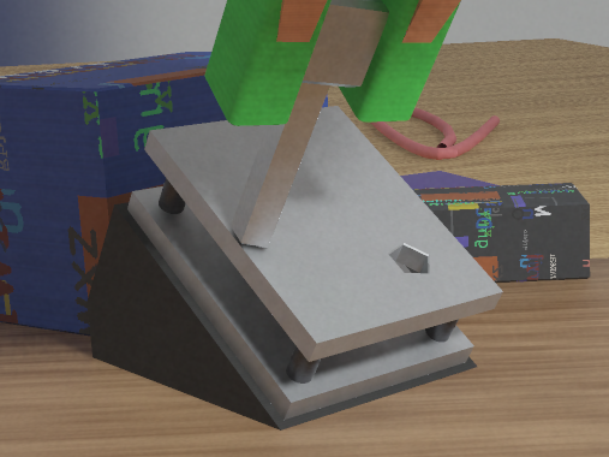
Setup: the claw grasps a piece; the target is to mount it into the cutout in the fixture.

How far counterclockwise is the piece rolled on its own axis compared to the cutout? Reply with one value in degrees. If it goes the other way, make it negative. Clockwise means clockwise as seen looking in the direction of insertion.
-10

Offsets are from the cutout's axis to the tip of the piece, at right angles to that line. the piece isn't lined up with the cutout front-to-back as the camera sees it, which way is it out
forward, toward the camera

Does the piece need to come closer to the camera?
No.

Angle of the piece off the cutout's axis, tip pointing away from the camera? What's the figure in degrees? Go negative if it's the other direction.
-7

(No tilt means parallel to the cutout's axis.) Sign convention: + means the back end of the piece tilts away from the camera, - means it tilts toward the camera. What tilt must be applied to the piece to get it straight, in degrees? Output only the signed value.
-7
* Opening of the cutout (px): (410, 259)
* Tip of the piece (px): (251, 236)
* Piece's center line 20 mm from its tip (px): (287, 142)
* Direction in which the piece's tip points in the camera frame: [-0.38, 0.78, 0.49]
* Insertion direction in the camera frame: [-0.37, 0.71, 0.60]
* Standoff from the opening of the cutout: 0.6 mm
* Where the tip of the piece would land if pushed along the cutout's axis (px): (251, 238)
